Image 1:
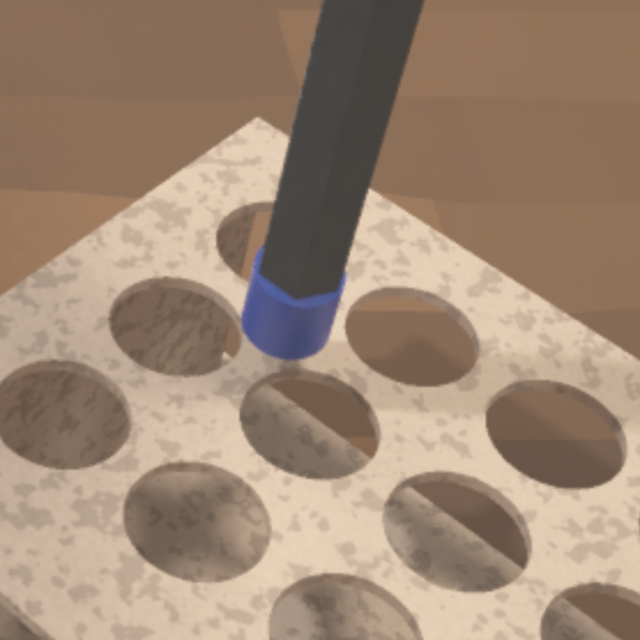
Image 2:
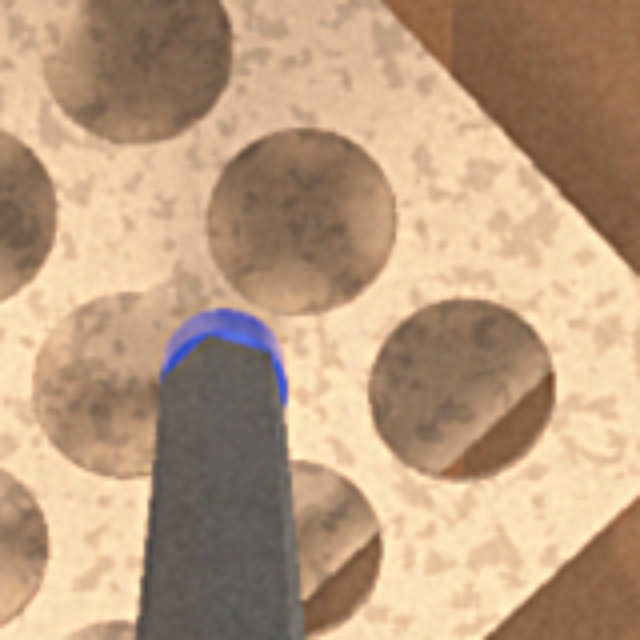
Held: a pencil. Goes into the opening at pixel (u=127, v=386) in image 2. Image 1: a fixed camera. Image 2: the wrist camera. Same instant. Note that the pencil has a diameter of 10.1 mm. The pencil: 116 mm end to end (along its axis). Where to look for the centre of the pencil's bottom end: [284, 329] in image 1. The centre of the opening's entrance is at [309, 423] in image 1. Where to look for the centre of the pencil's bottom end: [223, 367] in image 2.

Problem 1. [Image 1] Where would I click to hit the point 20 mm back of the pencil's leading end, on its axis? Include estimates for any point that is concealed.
[314, 214]
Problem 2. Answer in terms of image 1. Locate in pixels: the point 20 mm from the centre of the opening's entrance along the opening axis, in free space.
[344, 303]
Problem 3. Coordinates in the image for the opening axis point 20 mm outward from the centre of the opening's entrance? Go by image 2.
[142, 443]
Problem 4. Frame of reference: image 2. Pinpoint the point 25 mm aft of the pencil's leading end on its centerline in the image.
[223, 432]
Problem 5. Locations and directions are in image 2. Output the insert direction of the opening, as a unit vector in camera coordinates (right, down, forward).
[-0.08, -0.16, 0.98]
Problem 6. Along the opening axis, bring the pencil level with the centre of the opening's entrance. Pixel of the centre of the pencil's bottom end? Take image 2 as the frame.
[216, 348]
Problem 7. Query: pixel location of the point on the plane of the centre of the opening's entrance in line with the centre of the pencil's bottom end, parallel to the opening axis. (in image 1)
[272, 372]
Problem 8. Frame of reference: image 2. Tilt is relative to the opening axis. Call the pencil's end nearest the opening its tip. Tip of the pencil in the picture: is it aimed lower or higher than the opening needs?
lower
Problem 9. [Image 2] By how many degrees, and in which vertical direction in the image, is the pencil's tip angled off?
2° down
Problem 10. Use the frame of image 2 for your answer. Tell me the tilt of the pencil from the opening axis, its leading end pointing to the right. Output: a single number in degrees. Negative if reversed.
5
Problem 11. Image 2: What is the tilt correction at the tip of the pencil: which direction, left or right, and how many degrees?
Left, 5°
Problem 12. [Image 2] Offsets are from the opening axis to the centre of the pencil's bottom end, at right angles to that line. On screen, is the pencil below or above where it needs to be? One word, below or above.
above
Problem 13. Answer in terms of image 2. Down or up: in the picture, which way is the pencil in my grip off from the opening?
up
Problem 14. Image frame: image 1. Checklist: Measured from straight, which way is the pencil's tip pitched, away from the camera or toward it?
The tip is pitched 5° away from the camera.
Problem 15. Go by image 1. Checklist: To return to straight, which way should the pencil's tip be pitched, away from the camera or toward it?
The tip should be pitched 5° toward the camera.
